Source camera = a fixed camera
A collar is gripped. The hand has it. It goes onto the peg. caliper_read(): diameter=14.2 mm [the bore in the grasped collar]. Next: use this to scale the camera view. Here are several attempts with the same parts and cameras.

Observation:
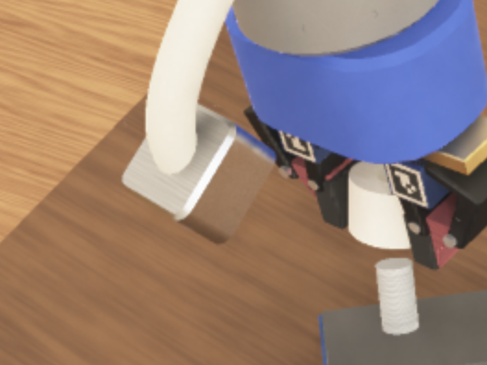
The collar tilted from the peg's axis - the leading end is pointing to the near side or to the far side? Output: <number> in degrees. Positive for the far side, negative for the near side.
10.1

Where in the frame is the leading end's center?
(395, 227)

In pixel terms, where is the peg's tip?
(393, 263)

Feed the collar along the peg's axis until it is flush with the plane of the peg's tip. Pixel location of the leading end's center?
(398, 261)

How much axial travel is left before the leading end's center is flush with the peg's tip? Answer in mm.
13.0 mm

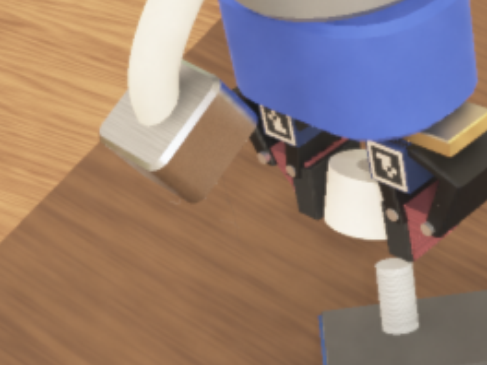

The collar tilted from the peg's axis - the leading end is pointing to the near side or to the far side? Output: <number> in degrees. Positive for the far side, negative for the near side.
6.4

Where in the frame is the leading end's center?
(371, 220)

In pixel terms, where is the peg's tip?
(393, 263)

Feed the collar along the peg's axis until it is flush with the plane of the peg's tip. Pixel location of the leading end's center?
(376, 270)

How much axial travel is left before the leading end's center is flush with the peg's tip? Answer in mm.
18.6 mm

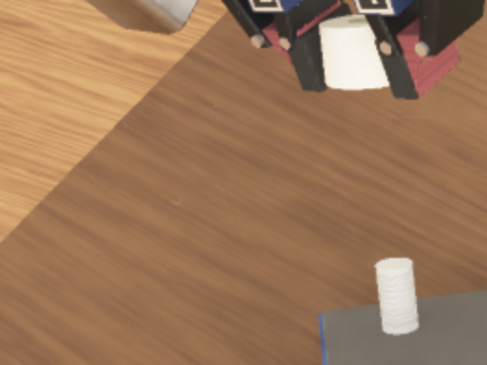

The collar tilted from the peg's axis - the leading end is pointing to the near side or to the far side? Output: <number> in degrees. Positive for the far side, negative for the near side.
0.0

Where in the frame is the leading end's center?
(374, 79)

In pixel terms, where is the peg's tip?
(393, 263)

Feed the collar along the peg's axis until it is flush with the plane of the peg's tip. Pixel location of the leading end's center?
(393, 263)

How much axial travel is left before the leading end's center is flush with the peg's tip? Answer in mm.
68.3 mm

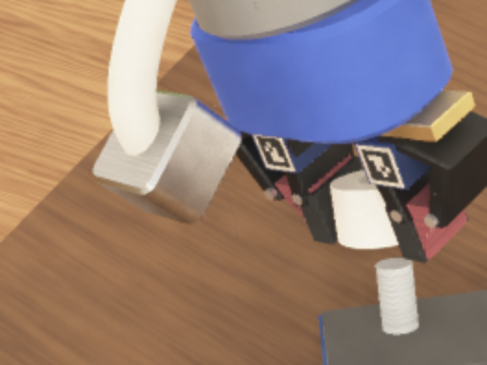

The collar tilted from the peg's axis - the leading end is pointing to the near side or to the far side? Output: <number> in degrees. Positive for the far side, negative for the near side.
-1.9

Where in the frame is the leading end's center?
(384, 234)

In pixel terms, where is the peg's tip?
(393, 263)

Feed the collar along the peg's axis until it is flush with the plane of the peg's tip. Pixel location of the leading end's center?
(388, 264)

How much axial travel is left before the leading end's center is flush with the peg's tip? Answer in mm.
11.5 mm

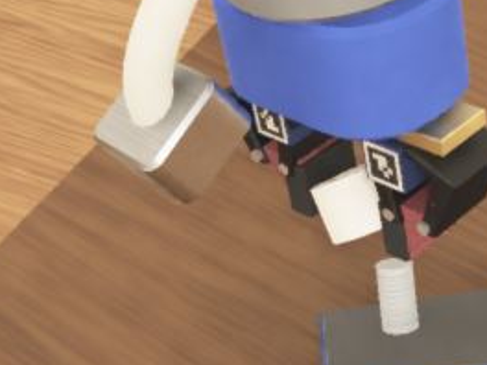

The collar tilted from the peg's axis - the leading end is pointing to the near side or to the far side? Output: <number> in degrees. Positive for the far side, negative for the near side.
-10.8

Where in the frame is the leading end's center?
(377, 225)

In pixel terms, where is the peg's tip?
(393, 263)

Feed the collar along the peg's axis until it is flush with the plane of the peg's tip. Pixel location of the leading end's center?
(382, 269)

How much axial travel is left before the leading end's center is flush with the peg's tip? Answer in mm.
16.7 mm

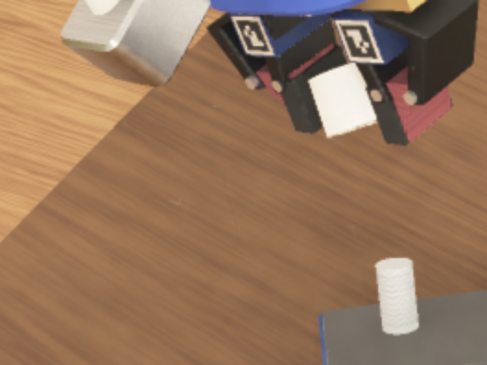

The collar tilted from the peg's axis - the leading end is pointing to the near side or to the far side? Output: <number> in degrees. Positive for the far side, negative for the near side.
-14.1

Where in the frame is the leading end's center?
(372, 122)

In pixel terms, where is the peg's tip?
(393, 263)

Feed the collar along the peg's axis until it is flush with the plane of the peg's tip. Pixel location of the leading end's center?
(388, 264)

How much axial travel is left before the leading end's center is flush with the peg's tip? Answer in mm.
52.8 mm

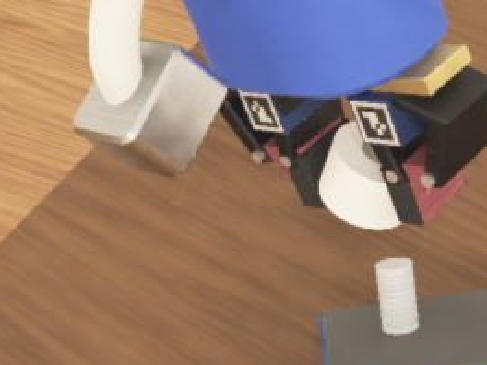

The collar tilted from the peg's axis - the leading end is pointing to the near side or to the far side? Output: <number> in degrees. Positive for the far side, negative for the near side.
26.1

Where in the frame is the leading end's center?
(365, 196)

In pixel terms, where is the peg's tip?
(393, 263)

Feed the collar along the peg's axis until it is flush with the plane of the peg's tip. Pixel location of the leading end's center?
(373, 272)

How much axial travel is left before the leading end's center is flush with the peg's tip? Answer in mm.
28.3 mm

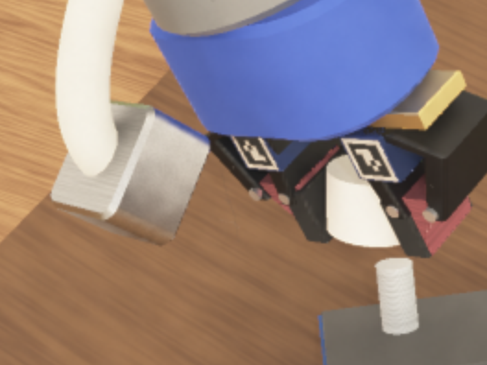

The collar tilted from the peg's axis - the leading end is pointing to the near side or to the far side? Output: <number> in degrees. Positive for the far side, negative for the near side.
5.5

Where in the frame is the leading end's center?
(377, 227)

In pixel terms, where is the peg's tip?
(393, 263)

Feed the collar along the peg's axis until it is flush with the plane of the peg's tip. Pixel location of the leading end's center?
(385, 295)

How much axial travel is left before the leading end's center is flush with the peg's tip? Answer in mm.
24.3 mm
